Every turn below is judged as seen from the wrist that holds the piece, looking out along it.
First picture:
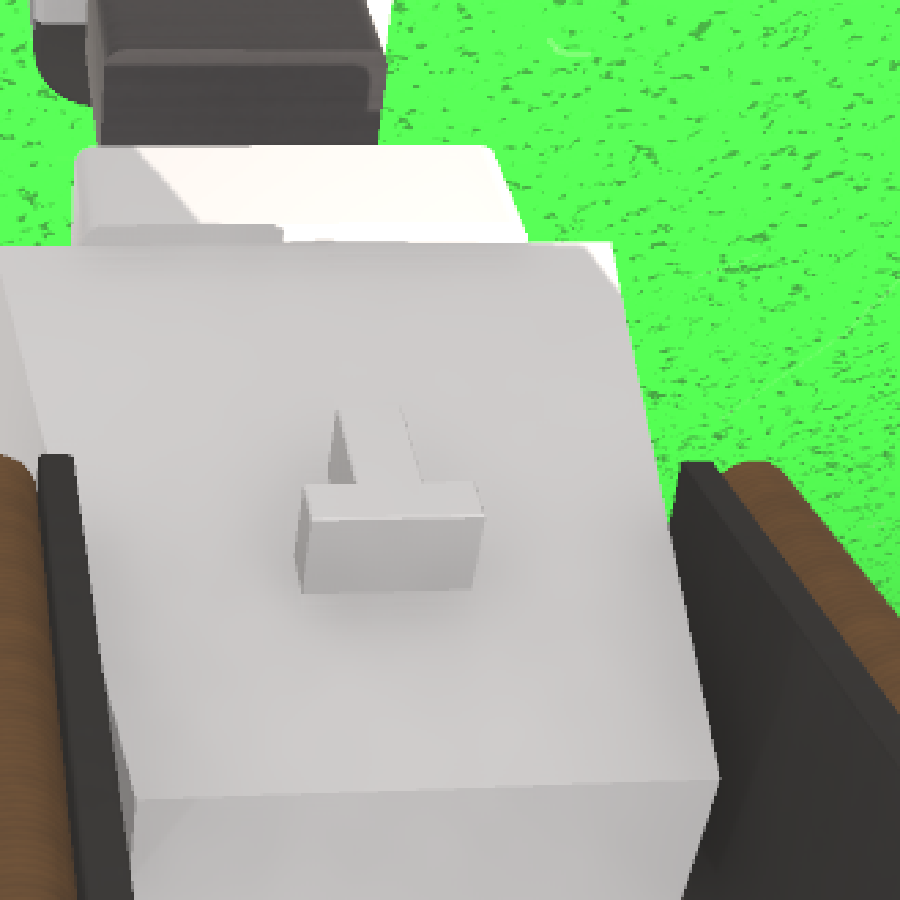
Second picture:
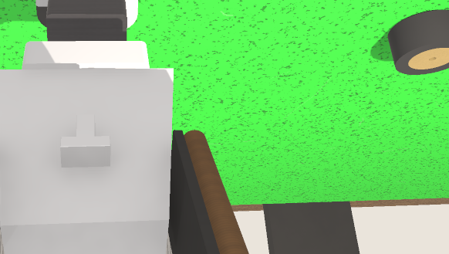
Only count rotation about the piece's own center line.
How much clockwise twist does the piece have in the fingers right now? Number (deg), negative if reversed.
-2
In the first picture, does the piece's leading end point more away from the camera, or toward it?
away
